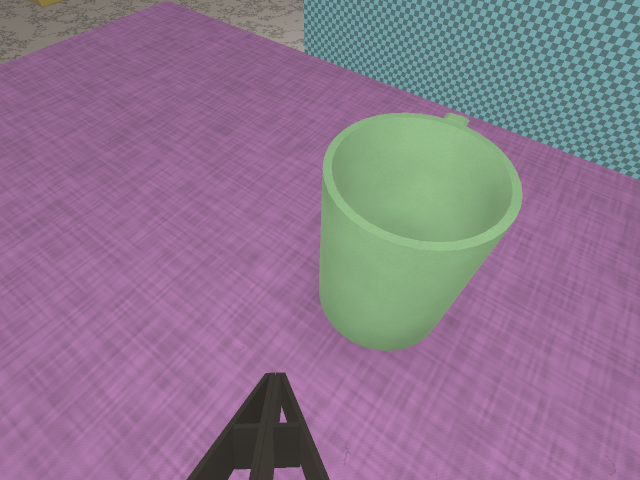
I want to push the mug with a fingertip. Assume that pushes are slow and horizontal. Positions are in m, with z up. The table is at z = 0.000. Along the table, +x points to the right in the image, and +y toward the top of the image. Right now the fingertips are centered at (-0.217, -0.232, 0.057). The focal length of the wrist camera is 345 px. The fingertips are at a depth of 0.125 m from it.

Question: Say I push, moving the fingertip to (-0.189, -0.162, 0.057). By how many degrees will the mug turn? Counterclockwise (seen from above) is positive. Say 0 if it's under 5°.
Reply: -17

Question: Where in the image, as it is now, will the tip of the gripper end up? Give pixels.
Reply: (346, 233)

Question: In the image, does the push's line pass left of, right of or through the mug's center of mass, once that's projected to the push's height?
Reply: Left of it

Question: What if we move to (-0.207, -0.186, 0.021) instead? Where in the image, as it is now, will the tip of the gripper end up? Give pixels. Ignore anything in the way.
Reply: (308, 311)

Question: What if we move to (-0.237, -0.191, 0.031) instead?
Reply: (246, 312)

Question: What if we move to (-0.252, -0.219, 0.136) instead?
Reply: (71, 223)

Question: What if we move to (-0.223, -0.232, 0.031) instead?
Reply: (267, 403)

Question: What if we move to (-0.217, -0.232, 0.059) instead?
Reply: (275, 387)

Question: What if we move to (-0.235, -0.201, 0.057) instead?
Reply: (240, 309)

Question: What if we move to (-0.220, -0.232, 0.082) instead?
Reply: (262, 369)

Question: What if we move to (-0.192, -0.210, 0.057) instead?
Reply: (344, 331)
